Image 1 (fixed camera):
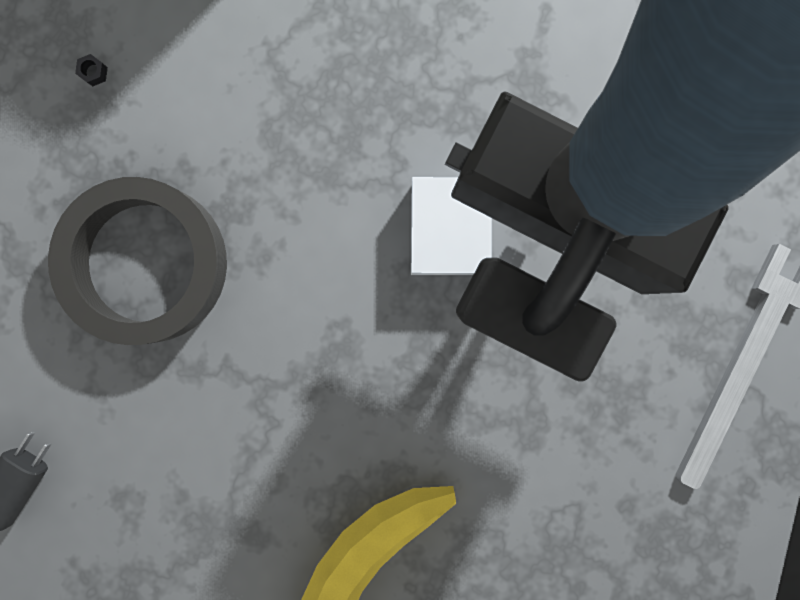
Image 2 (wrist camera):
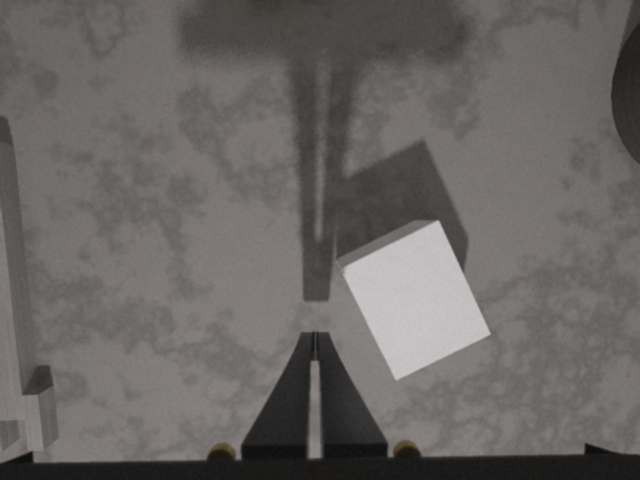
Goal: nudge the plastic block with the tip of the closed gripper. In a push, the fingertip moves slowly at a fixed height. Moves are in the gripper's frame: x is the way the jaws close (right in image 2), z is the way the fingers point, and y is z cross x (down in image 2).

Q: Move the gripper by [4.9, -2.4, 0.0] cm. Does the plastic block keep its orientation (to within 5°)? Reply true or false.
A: true
